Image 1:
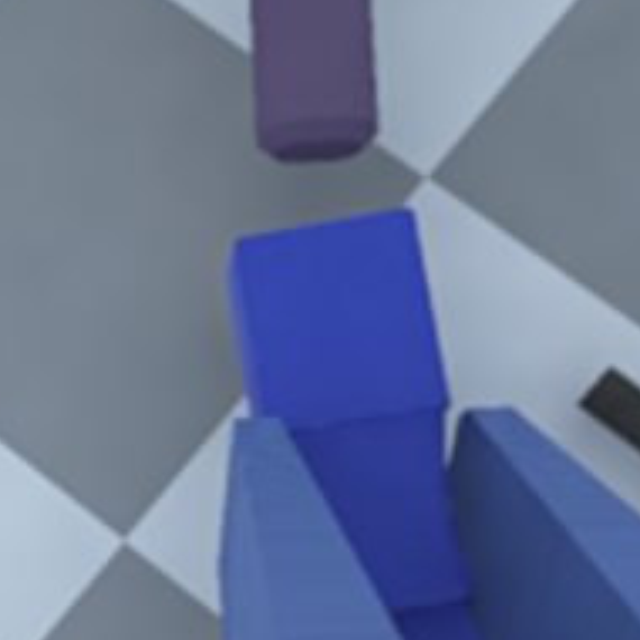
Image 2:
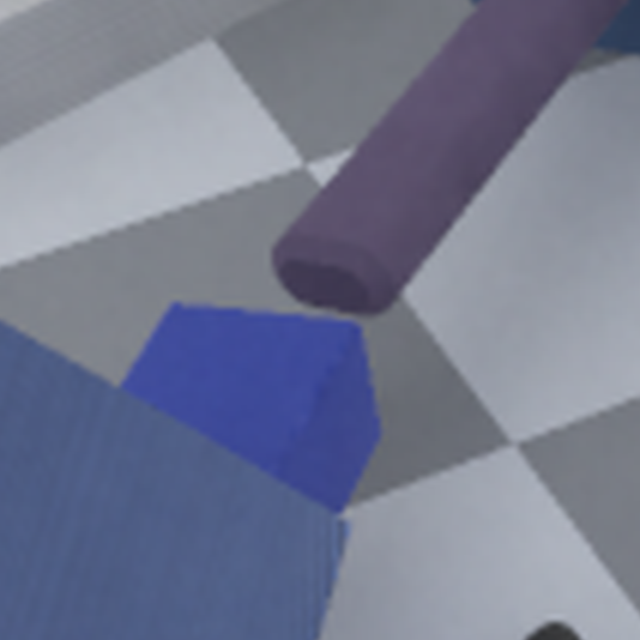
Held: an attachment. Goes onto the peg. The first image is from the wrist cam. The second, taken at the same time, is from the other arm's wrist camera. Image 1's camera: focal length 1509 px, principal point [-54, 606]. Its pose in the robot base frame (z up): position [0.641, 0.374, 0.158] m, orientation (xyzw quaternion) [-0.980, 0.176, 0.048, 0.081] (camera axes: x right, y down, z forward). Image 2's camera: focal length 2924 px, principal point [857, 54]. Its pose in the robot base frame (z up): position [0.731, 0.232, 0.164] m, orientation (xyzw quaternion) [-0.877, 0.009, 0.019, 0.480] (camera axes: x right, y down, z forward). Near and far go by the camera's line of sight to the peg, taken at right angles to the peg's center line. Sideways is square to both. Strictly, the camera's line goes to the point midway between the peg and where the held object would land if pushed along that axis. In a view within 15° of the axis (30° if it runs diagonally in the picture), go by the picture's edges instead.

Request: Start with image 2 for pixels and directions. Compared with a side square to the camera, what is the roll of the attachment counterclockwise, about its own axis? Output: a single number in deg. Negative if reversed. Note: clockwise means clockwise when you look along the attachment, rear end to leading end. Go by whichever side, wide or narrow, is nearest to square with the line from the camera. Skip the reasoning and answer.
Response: 30.6

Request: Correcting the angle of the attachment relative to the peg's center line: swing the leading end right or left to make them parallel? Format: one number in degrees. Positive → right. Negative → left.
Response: 7.2

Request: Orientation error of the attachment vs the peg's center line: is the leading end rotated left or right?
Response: Left

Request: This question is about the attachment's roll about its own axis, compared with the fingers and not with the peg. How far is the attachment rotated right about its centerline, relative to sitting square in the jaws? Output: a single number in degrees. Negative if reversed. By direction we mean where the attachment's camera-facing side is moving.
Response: -7.6

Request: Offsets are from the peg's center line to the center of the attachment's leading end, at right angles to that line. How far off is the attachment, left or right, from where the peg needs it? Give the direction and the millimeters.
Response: 1.3 mm right

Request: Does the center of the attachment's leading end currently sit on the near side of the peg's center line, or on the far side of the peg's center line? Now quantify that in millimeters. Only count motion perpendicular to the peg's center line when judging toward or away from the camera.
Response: Far side, 2.2 mm

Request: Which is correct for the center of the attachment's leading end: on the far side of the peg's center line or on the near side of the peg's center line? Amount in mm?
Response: Far side, 2.2 mm
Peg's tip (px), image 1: [317, 151]
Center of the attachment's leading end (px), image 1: [315, 244]
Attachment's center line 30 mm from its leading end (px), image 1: [370, 547]
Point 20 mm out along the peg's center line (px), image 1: [328, 353]
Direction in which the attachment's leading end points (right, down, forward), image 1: [-0.14, -0.98, 0.12]
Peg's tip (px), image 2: [323, 286]
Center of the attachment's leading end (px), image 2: [276, 369]
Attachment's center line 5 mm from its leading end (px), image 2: [254, 410]
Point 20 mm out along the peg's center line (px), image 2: [202, 435]
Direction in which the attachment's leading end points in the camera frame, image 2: [0.20, -0.57, 0.80]
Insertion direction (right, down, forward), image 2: [0.33, -0.52, 0.79]
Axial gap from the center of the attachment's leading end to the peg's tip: 8.3 mm
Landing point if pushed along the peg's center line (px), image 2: [324, 310]
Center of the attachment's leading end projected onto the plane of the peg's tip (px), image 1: [311, 163]

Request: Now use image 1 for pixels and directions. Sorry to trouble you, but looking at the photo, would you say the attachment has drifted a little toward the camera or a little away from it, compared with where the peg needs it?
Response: away

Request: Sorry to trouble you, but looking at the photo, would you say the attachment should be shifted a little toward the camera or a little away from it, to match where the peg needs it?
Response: toward

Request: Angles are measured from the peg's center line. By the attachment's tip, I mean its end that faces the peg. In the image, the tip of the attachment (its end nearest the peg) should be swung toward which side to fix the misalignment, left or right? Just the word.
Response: right

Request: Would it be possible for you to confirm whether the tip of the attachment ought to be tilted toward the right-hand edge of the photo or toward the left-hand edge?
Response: It ought to be tilted toward the right-hand edge.
